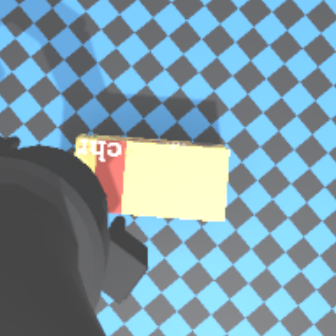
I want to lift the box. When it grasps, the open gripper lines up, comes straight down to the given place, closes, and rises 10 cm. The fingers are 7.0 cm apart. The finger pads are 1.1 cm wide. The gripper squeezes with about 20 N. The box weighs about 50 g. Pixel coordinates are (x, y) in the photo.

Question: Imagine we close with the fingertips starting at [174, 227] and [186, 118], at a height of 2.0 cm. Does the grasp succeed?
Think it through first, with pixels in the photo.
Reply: Way in: clear.
The fingers overlap it by 2.8 cm from their tips.
Width at the pads: 4.3 cm
Once gripped, the pads press on it head-on.
Weight: about 50 g
Center of mass: [149, 175], 2.0 cm horizontally from the middle of where it's gripped
The pads can hold that.
Answer: Yes.
